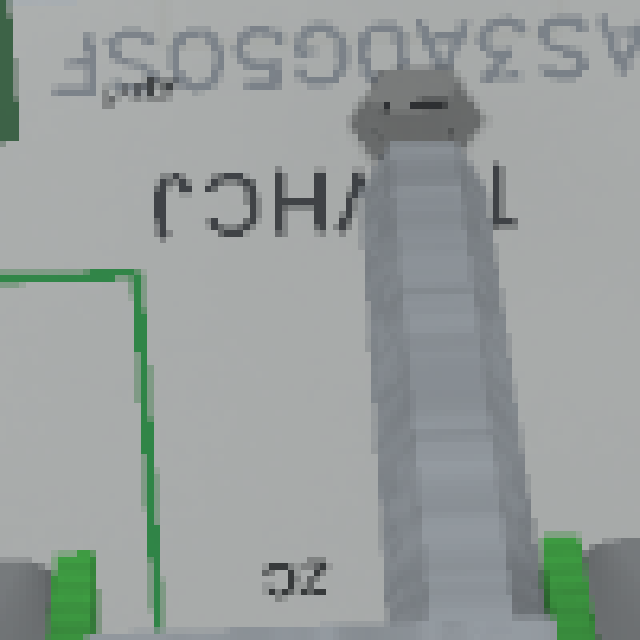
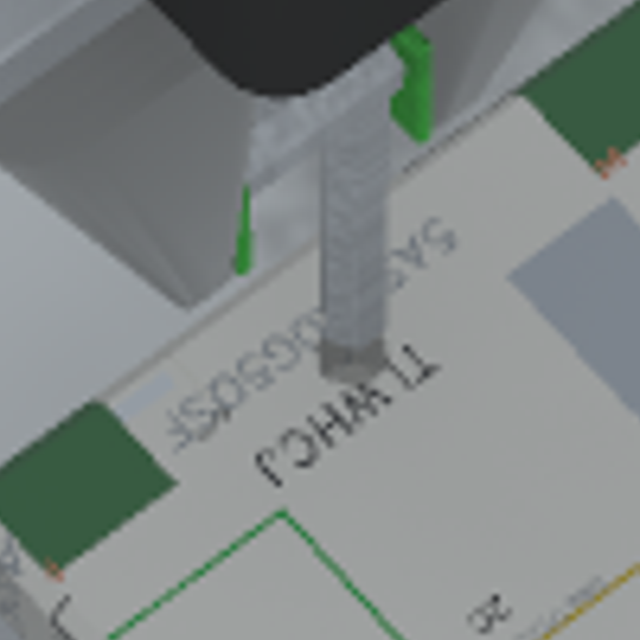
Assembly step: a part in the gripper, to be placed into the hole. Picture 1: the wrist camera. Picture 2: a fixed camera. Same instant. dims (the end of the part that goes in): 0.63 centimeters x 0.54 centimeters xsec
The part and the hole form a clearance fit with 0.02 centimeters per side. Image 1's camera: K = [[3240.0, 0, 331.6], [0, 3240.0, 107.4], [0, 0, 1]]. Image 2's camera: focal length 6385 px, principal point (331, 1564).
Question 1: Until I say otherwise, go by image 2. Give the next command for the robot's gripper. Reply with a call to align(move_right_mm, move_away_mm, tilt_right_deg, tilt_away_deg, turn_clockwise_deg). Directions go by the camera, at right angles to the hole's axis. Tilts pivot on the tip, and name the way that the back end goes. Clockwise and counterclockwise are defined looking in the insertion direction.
align(-0.1, 0.2, 0, 0, 0)
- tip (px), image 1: (422, 186)
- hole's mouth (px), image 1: (416, 125)
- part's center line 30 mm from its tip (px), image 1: (457, 528)
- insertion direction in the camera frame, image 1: [-0.02, -0.45, 0.89]
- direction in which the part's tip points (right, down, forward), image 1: [-0.02, -0.45, 0.89]
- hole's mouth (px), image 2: (351, 353)
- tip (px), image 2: (353, 321)
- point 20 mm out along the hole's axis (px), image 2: (352, 242)
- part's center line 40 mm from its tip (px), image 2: (354, 86)
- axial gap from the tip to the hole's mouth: 6.3 mm
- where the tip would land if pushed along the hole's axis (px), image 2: (353, 355)
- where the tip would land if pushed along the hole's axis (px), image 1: (417, 128)
